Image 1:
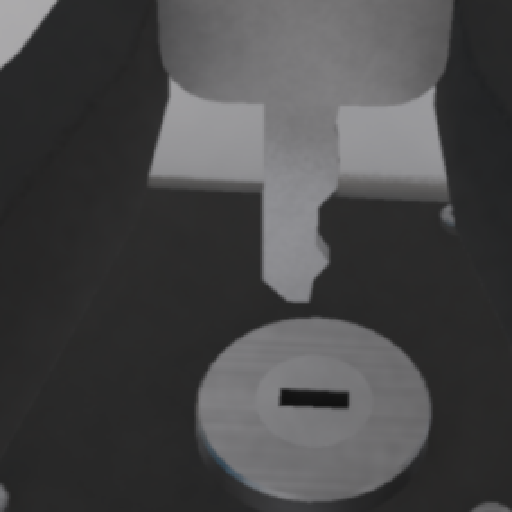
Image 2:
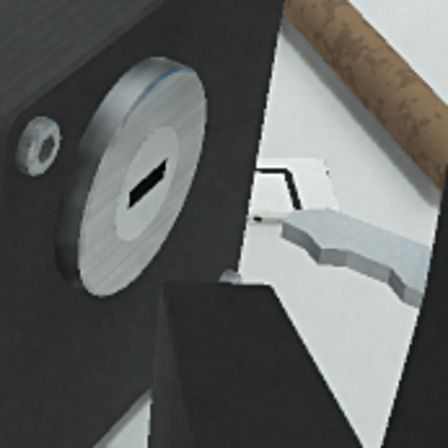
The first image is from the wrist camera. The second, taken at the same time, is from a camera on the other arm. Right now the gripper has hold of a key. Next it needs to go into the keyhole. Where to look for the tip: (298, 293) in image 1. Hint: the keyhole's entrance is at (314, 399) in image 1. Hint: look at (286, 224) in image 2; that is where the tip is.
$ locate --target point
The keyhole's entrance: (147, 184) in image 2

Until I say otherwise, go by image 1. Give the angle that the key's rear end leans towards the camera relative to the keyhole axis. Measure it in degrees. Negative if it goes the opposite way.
1
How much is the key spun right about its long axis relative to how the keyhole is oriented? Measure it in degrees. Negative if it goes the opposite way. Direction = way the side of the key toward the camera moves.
2
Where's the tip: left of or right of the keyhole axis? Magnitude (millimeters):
2.3 mm left
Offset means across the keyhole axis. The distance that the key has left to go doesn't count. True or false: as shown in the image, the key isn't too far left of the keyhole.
False
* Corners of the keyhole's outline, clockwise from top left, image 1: (280, 388), (349, 391), (348, 409), (278, 406)
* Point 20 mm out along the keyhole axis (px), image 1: (321, 265)
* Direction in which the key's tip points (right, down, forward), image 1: [-0.05, 0.89, 0.45]
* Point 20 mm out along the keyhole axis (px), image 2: (307, 250)
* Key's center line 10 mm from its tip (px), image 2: (370, 256)
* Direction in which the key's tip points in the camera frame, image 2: [-0.85, -0.37, 0.37]
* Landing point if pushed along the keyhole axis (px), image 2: (157, 171)
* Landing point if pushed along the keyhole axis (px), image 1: (294, 401)
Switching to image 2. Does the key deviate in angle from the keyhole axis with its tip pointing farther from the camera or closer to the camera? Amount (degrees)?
0°
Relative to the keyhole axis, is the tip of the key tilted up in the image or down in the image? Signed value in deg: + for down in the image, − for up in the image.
1
